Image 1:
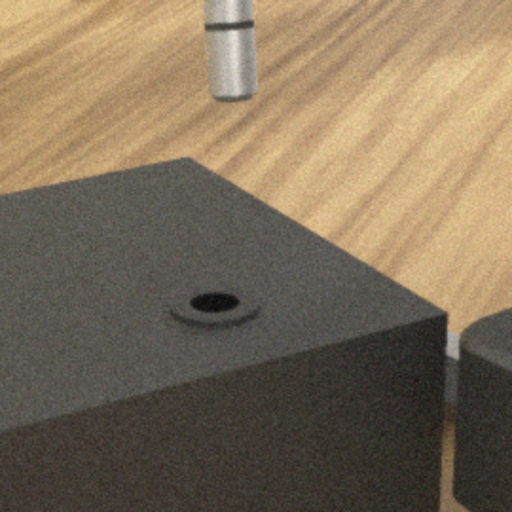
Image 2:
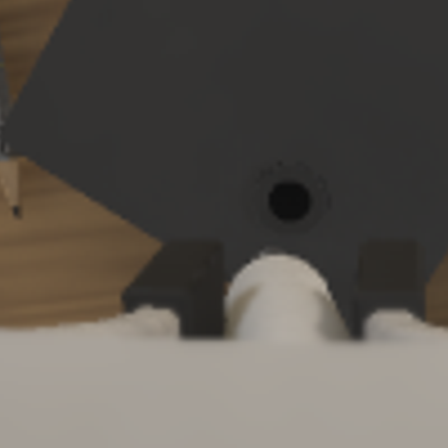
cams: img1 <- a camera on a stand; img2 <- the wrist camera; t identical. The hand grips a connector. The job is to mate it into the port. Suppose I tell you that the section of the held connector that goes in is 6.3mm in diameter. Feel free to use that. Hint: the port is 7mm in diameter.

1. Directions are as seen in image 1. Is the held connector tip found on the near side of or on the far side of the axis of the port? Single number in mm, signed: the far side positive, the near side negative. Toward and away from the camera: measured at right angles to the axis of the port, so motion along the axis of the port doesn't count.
-1.6

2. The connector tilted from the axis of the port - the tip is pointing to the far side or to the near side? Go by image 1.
near side

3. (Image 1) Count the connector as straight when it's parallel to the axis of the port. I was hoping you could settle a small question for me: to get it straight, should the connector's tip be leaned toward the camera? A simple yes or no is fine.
No
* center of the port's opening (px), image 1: (214, 302)
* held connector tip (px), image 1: (234, 100)
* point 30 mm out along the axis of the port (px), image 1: (208, 90)
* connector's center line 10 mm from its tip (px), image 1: (228, 20)
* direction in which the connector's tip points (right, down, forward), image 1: [0.07, 0.95, 0.31]
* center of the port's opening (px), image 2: (289, 201)
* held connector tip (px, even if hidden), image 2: (272, 270)
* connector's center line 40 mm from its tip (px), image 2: (281, 322)
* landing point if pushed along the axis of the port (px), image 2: (292, 222)
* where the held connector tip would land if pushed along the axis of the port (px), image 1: (239, 306)

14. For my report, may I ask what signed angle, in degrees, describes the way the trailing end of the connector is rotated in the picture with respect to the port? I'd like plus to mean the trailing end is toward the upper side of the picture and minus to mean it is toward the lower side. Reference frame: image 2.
+8°

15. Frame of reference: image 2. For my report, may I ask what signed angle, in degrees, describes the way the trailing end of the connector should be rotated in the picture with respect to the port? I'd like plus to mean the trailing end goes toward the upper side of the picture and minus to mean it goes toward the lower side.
-8°
